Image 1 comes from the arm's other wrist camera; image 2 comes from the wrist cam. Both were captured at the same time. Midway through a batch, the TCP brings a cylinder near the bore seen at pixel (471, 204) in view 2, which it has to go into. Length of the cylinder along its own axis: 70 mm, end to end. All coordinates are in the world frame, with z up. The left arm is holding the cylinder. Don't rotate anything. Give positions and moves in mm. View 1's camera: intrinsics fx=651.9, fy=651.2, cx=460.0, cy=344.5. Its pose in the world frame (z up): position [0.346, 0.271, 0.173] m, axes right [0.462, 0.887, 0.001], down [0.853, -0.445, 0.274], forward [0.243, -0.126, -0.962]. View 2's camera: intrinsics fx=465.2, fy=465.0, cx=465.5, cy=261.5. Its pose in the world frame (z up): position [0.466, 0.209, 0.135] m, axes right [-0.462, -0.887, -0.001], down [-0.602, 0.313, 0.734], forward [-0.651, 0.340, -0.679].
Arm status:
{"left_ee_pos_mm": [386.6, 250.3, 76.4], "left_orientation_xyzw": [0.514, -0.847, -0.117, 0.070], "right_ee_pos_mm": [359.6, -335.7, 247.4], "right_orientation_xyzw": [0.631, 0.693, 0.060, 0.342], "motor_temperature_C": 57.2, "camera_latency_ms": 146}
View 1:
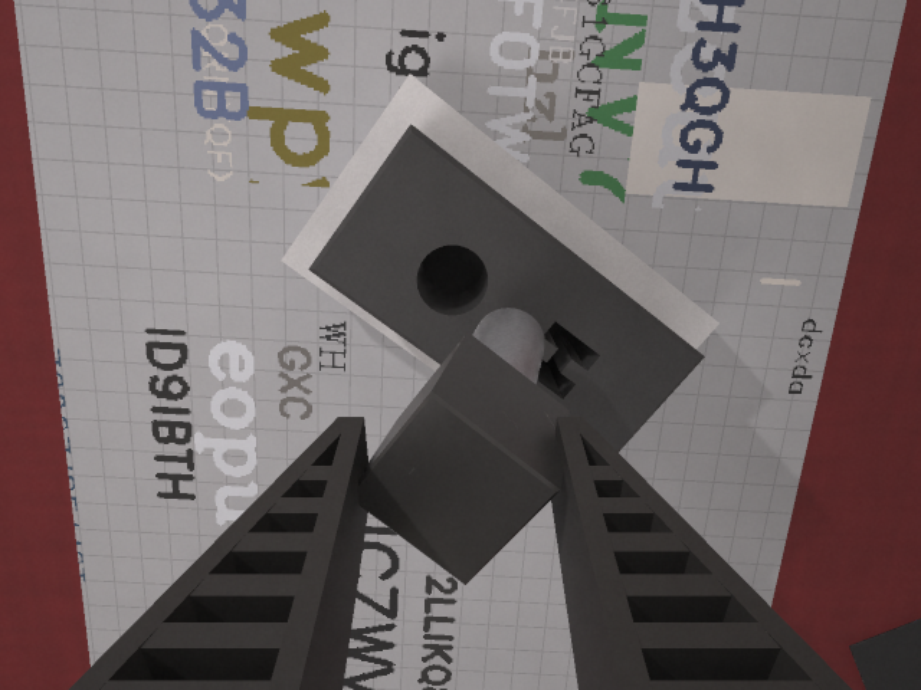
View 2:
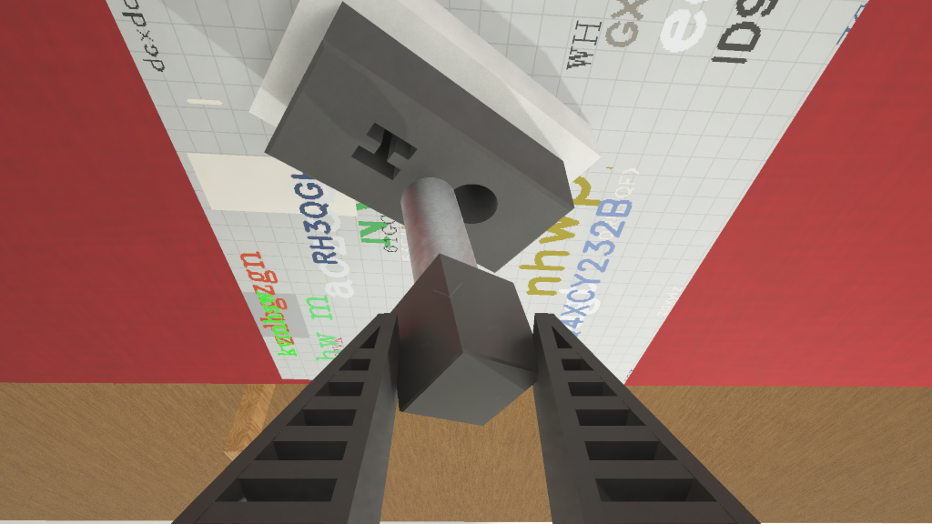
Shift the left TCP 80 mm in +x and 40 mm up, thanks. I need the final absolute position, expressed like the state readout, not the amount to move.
[466.6, 250.3, 116.4]
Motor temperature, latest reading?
57.2 C
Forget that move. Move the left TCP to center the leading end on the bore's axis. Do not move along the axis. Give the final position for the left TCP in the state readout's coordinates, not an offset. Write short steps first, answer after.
Now at [386.6, 250.3, 76.4]
Move by [-17.5, -6.8, 0.0]
x: 386.6 - 17.5 = 369.1
y: 250.3 - 6.8 = 243.5
z: 76.4 + 0.0 = 76.4
Answer: [369.1, 243.5, 76.4]
